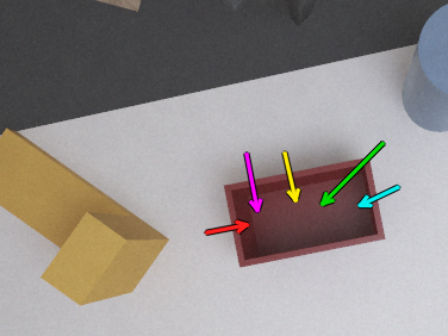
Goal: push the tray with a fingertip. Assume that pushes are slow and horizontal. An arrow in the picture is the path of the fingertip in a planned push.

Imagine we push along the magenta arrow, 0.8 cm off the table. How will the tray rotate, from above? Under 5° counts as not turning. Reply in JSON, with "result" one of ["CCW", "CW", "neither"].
{"result": "CCW"}
